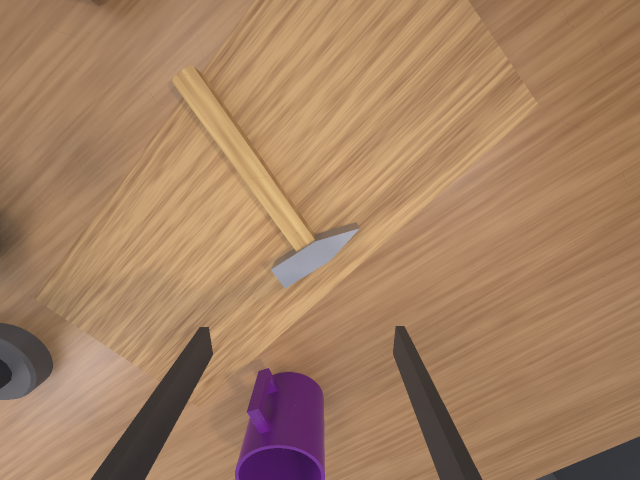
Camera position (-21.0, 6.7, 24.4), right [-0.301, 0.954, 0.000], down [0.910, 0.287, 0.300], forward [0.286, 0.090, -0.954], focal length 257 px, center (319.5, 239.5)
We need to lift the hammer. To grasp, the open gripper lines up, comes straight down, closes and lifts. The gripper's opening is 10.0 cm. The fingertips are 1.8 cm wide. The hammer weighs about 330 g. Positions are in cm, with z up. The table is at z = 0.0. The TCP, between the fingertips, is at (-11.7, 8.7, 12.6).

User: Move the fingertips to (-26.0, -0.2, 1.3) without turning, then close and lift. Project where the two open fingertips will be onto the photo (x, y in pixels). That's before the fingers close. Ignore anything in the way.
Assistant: (190, 67) and (319, 66)

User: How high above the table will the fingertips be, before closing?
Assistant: 1.3 cm

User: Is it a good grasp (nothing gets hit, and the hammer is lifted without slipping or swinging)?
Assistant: No.

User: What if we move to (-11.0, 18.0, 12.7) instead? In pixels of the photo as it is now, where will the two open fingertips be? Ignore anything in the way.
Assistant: (367, 391) and (538, 390)

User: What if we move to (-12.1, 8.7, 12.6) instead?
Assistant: (213, 333) and (397, 332)
